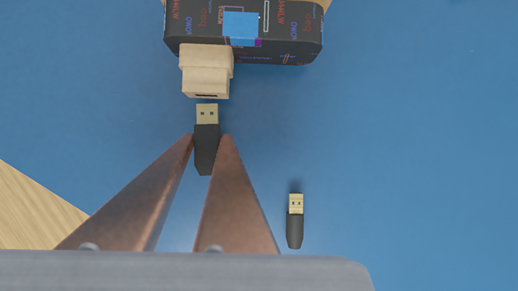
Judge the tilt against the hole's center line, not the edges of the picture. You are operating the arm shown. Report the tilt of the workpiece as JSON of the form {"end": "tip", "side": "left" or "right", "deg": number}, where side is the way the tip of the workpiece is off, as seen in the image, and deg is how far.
{"end": "tip", "side": "left", "deg": 2.7}
